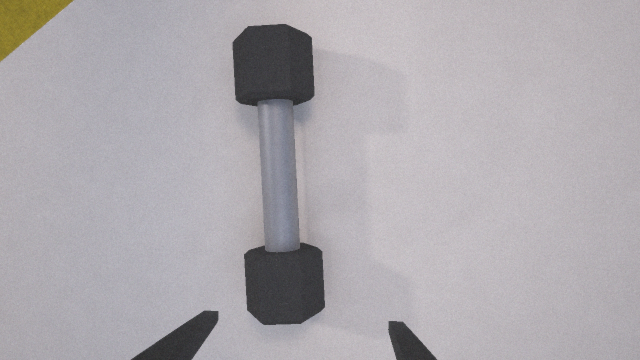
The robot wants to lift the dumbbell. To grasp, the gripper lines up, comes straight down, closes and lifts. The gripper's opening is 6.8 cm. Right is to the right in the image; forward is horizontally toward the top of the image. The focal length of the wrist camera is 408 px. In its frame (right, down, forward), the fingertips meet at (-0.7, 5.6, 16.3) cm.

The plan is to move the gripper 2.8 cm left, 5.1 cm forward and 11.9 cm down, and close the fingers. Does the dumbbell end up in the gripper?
Yes

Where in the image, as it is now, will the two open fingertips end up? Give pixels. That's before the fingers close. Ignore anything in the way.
(227, 179) and (325, 184)

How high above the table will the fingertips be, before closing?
2.1 cm

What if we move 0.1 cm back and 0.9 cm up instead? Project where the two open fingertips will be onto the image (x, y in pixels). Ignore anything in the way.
(211, 326) and (391, 337)
